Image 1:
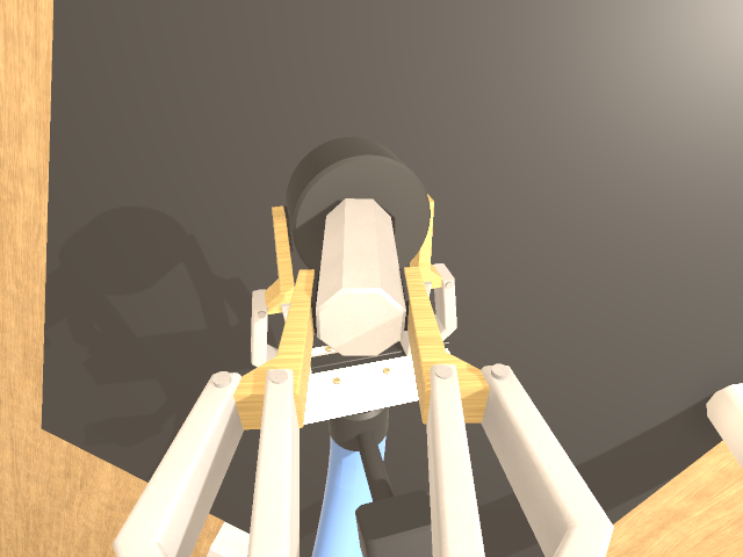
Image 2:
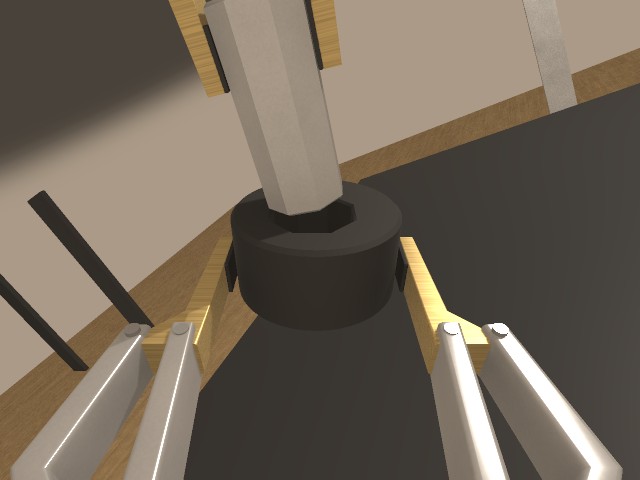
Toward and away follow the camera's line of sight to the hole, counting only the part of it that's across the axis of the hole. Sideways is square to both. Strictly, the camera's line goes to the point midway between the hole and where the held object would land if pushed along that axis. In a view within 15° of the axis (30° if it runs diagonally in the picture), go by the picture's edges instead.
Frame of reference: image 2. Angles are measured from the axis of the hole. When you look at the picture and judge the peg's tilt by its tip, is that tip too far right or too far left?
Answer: The tip is too far right.
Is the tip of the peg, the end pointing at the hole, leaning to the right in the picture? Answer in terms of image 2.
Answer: Yes
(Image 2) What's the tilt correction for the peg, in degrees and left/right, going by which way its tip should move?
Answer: 13° left
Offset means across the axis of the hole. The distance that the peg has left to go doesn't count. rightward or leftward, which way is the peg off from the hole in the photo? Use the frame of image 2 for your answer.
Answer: leftward
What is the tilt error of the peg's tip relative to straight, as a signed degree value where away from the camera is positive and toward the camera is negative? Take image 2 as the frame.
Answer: +2°
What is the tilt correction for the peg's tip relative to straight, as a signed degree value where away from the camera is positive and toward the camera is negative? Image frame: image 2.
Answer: -2°
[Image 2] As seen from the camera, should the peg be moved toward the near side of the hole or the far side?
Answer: near
